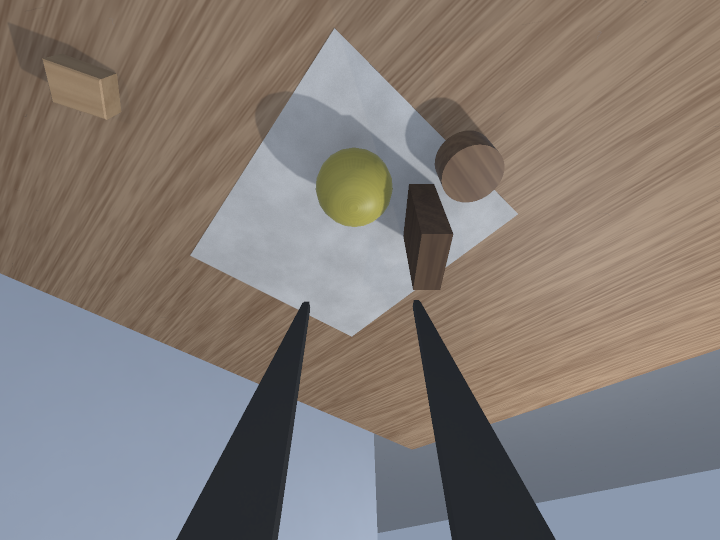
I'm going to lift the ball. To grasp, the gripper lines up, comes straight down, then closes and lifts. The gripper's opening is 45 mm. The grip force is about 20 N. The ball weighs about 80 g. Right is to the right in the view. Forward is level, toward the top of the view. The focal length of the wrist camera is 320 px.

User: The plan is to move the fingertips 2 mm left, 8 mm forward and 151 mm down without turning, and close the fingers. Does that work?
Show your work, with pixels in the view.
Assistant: Open fingertips: (328, 151) and (386, 150)
Their height above the table: 30 mm
Way in: clear.
The fingers overlap it by 15 mm from their tips.
They only catch its edge, so the first finger pushes it aside.
Answer: No

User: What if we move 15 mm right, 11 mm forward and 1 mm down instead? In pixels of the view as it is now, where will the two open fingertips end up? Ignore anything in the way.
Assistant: (344, 284) and (453, 283)

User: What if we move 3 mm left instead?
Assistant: (302, 304) and (406, 303)

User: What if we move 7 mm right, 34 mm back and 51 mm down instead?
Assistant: (335, 279) and (407, 278)
